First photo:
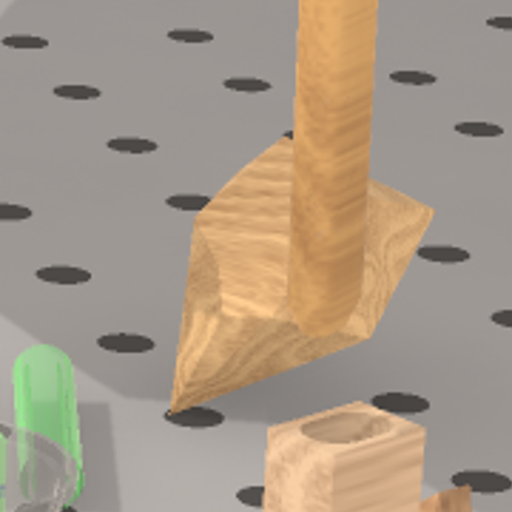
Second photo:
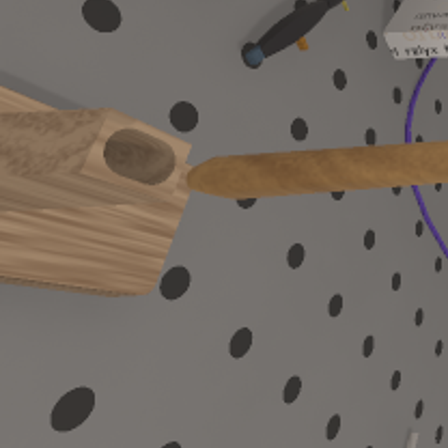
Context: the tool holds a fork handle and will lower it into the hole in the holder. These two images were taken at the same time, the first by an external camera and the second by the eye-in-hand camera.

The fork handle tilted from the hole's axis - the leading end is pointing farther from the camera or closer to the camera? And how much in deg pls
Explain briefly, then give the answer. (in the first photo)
If it were straight, the fork handle would be seen about 71° from end-on
It's seen about 65° from end-on
Its rear end leans 71 - 65 = 6° closer to the camera, so its leading end points farther from the camera
So: 6 deg farther
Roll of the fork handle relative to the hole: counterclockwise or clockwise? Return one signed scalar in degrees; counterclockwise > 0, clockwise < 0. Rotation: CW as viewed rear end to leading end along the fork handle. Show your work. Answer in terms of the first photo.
Across its leading end, its midline runs from (310, 322) to (336, 331)
Matched to the hole, that would run from (311, 321) to (334, 332)
So it's rolled about 9° counterclockwise
So: 9
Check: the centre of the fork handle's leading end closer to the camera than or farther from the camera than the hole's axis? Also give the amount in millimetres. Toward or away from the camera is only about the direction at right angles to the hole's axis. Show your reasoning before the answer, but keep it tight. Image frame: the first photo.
The first photo: leading end at (323, 327), hole at (347, 427)
The second photo: leading end at (201, 180), hole at (142, 157)
Let g be the gap along the axis, d the offset away from the first photo's camera, and s the offset to the right in the first photo
s ≈ -3.9 mm
In the first photo it looks 12.3 mm out along the axis: 0.94 g + 0.35 d = 12.3
In the second photo it looks 7.2 mm out along the axis: 0.71 g - 0.66 d - 0.22 s = 7.2
Solving: g = 11.9 mm, d = 3.2 mm
So: 3.2 mm farther
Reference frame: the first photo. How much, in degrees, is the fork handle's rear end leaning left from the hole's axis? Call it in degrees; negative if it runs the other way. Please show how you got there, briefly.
Leading end at (323, 327)
30 mm back along its center line: (333, 103)
If it were straight, that would be at (339, 95)
The difference has a component of 4.8 px left
At about 8.19 px/mm, that's 4.8 / 8.19 = 0.6 mm
Its rear end leans asin(0.6 / 30) = 1° that way, so its leading end points right
So: 1
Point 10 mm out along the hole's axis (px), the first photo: (352, 352)
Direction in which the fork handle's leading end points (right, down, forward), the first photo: [-0.03, 0.88, 0.48]
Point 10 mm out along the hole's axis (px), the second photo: (199, 153)
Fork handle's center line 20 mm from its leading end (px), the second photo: (324, 171)
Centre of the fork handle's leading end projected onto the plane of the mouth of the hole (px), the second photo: (132, 184)
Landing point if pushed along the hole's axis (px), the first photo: (317, 416)
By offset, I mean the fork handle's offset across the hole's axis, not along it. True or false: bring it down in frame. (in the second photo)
False
